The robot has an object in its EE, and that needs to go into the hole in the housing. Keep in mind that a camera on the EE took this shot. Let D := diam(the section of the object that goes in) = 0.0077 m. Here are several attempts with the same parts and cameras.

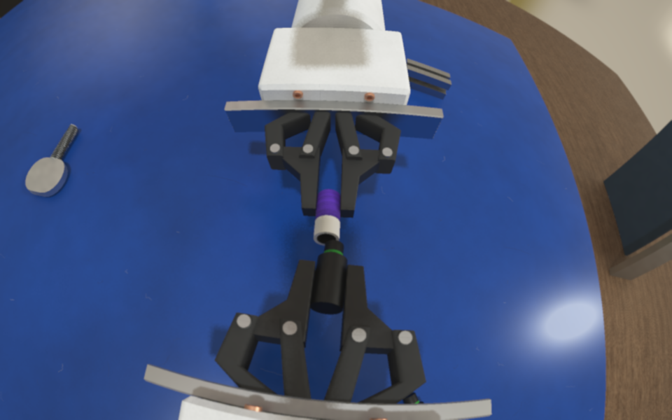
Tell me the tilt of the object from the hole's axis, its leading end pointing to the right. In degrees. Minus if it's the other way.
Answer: 4
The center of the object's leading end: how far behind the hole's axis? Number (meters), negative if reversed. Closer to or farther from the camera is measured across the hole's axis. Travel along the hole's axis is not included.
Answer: 0.0000
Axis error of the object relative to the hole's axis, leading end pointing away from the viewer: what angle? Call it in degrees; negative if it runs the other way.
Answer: 2
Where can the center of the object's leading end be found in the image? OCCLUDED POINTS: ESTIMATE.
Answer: [334, 245]
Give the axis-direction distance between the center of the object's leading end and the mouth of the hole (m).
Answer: 0.0027

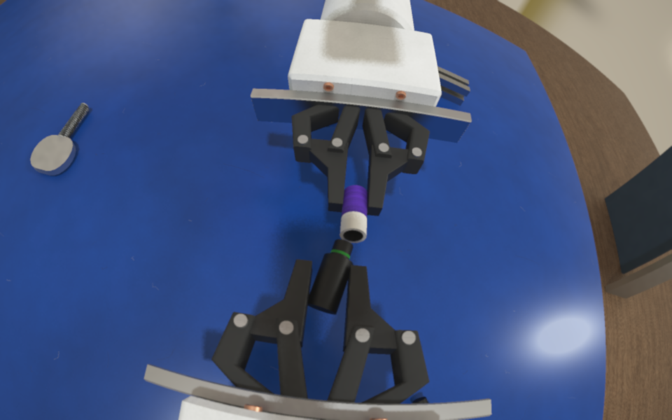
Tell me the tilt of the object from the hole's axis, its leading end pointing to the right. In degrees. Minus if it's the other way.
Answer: 14
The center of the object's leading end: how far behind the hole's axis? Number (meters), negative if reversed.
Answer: 0.0016
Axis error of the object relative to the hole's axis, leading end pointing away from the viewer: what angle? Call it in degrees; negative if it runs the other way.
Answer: -11
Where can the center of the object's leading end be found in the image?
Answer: [344, 243]
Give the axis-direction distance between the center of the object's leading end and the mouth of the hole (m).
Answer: 0.0028

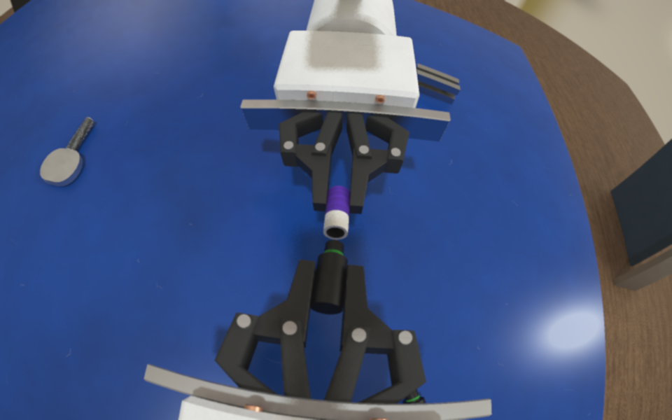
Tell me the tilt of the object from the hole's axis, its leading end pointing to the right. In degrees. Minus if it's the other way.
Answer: 2
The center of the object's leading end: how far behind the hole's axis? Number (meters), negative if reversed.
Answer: -0.0032
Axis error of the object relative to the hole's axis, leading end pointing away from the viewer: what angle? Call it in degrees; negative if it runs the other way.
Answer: 1
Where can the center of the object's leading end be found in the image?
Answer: [334, 245]
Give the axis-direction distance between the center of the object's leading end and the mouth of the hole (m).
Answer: 0.0081

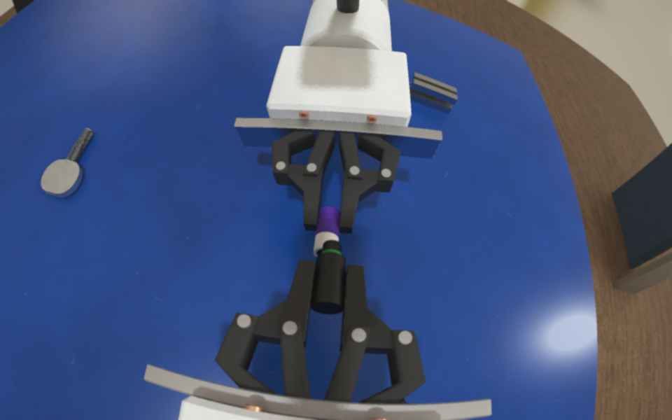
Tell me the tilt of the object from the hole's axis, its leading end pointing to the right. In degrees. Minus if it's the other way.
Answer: -1
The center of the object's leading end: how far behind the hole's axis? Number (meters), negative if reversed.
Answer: -0.0119
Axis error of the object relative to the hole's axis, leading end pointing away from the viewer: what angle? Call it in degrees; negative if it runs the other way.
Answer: 2
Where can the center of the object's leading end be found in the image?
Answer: [332, 245]
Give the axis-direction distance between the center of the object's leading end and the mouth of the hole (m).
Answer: 0.0025

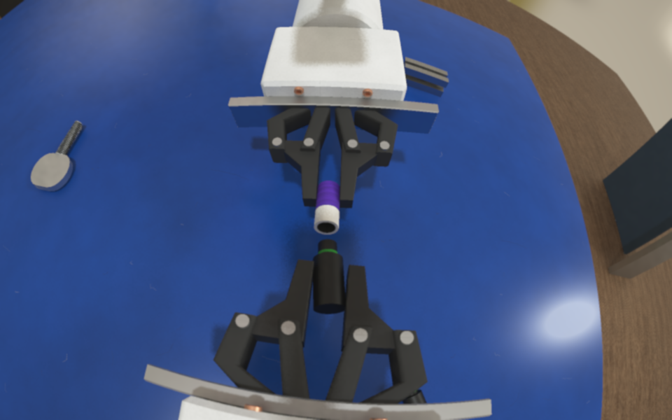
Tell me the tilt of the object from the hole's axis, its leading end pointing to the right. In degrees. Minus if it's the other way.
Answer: -5
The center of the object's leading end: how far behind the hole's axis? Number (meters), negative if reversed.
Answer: -0.0023
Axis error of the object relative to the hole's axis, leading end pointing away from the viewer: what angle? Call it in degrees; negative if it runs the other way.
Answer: 0
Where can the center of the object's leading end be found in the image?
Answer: [327, 243]
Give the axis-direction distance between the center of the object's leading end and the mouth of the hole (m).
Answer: 0.0094

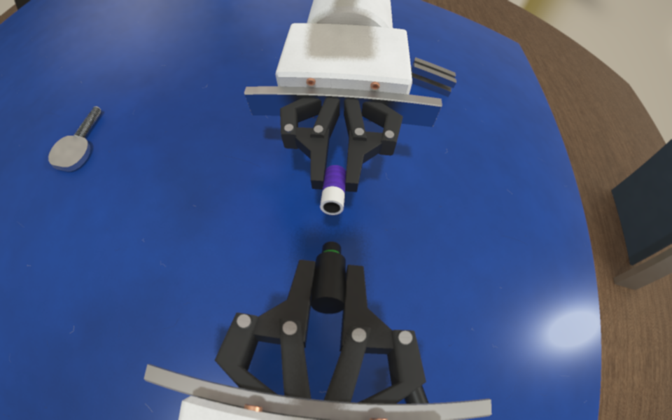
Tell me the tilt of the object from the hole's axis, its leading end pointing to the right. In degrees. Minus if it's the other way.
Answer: -1
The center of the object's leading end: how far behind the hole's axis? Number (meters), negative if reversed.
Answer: -0.0013
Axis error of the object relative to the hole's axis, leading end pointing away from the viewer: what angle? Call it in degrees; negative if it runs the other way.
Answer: 10
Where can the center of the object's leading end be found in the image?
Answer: [331, 247]
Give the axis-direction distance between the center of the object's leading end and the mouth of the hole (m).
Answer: 0.0215

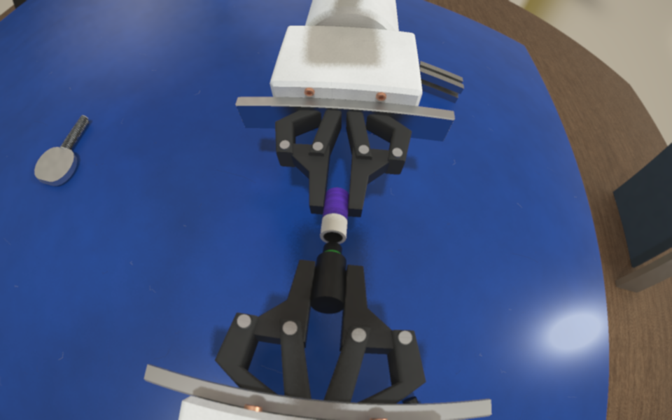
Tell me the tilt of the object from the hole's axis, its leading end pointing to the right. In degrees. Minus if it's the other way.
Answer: 0
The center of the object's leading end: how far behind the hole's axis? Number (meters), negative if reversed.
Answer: 0.0030
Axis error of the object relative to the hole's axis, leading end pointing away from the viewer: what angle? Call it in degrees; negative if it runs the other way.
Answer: 11
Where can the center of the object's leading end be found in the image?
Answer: [332, 247]
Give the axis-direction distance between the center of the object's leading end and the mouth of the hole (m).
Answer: 0.0030

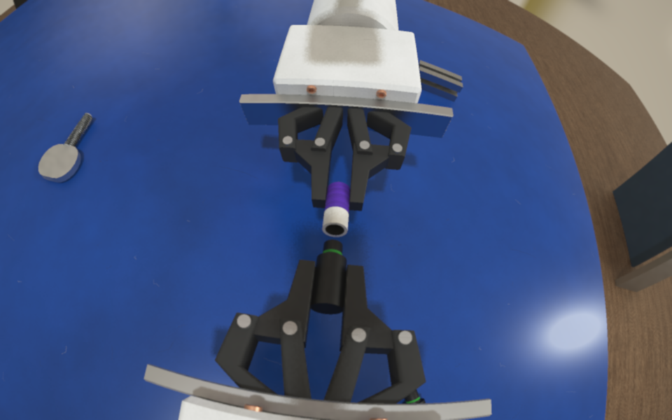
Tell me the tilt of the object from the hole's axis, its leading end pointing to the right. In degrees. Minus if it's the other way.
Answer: 0
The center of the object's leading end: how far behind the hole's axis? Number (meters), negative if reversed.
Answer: 0.0000
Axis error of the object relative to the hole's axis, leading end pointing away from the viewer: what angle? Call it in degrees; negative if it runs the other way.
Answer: 0
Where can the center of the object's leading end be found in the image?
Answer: [333, 244]
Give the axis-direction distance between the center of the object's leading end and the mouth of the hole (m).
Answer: 0.0071
